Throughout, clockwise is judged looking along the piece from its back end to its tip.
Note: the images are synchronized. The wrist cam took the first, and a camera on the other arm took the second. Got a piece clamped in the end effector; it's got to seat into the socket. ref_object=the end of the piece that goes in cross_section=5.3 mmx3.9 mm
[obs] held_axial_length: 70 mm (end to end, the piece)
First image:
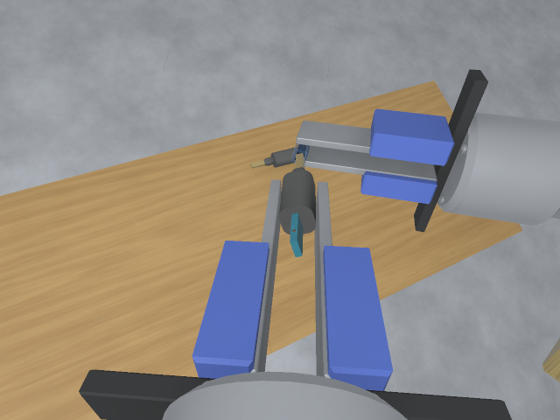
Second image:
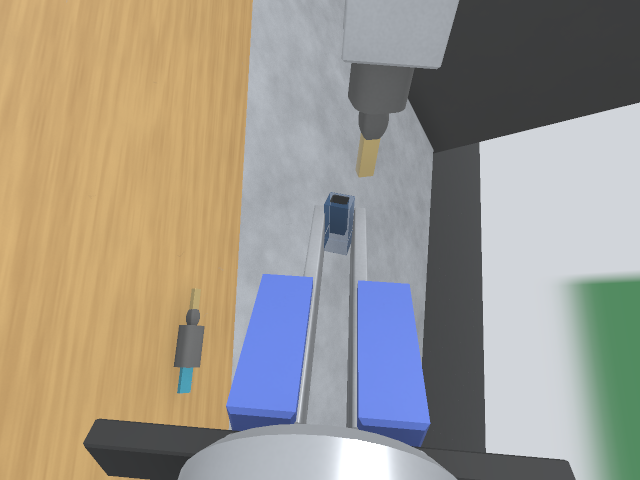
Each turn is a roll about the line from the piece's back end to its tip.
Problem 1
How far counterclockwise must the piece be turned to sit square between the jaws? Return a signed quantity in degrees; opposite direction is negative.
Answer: -16.2

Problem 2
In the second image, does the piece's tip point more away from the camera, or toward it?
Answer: Away
